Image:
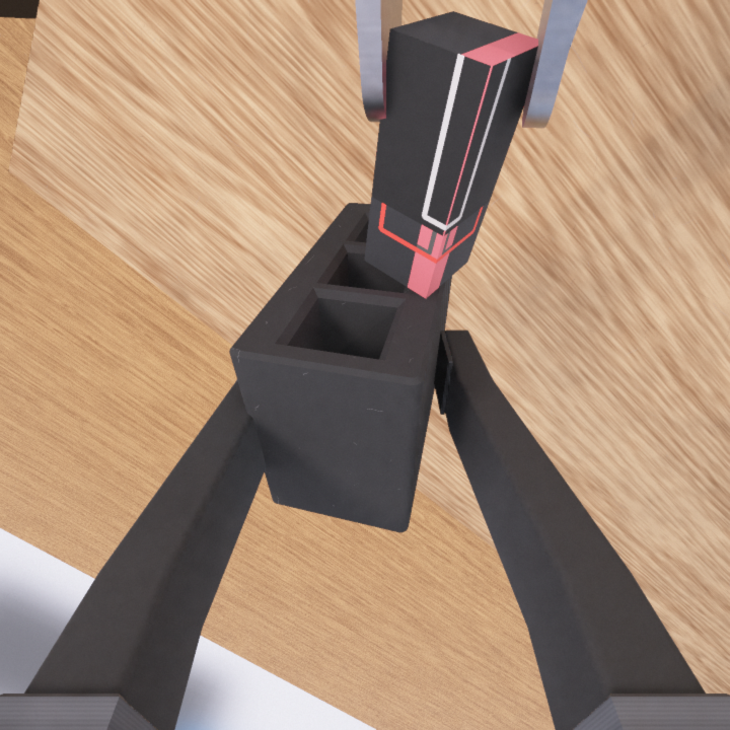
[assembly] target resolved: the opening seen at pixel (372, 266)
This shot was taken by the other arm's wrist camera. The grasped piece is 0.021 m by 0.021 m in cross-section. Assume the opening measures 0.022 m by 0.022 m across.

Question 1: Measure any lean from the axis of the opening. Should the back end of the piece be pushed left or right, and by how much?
Left, 7°

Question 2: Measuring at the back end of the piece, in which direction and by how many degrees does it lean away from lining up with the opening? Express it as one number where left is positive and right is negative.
-7°

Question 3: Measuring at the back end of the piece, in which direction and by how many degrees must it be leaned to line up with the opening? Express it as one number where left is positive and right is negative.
+7°

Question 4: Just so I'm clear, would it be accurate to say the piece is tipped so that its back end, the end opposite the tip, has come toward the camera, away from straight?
Yes

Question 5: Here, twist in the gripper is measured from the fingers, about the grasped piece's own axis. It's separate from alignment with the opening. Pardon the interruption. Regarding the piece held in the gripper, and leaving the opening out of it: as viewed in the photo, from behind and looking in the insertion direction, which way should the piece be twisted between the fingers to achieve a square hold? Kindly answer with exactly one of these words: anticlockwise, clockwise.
anticlockwise

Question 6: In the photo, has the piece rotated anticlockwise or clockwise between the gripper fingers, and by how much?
It has rotated 26° clockwise between the fingers.

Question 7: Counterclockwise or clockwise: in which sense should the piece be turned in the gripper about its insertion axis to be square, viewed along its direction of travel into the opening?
Counterclockwise

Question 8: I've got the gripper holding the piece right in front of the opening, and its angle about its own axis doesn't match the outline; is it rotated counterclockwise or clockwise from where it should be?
It's rotated 25° clockwise from where it should be.

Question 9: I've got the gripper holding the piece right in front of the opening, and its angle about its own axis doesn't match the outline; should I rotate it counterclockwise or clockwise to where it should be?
Rotate it 25° counterclockwise.

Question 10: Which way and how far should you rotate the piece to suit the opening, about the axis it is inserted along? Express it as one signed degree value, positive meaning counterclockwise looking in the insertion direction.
+25°

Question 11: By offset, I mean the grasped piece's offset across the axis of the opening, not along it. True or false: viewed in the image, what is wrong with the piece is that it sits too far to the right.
True

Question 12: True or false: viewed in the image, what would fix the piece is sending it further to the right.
False

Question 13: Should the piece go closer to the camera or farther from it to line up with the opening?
Farther

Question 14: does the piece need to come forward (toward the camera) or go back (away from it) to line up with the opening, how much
back, 3.3 mm

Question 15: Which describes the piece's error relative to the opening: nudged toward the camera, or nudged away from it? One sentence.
It's nudged toward the camera.
